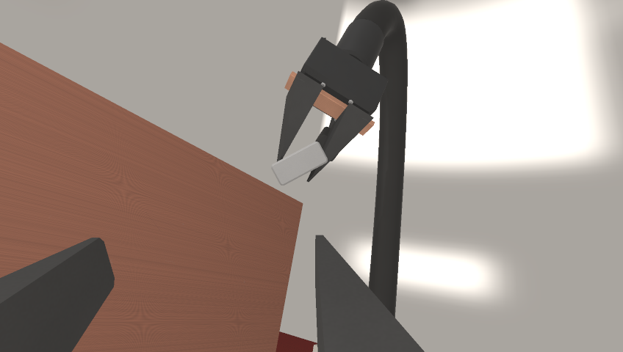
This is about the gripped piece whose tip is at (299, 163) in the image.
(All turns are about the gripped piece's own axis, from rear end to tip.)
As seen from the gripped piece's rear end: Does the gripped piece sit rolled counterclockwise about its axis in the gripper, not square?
yes

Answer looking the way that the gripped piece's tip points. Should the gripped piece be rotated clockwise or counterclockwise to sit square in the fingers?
clockwise

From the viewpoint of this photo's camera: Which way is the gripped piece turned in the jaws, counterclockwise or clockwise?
clockwise
